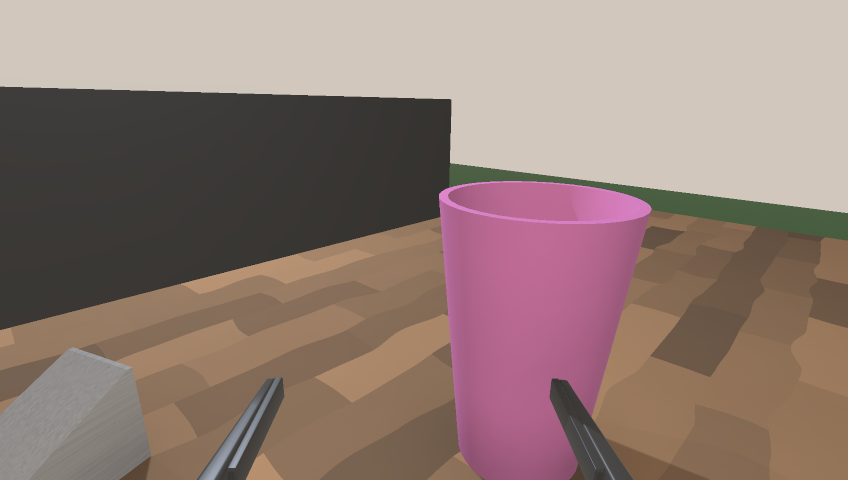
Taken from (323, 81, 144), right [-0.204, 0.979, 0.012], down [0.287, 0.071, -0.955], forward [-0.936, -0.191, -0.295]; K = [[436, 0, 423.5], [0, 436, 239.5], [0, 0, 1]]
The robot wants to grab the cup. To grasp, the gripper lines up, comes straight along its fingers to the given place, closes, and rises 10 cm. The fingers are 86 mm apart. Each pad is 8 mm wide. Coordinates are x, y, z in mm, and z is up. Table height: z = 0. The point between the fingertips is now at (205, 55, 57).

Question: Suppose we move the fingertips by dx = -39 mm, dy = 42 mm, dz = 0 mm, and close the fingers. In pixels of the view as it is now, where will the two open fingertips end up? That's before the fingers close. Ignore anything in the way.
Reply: (434, 339) and (655, 341)

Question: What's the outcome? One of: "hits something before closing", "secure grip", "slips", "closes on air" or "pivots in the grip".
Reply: secure grip

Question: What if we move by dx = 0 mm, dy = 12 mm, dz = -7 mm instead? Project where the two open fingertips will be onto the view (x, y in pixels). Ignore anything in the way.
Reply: (319, 409) and (585, 410)

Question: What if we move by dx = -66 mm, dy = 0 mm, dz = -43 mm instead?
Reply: (359, 380) and (532, 380)
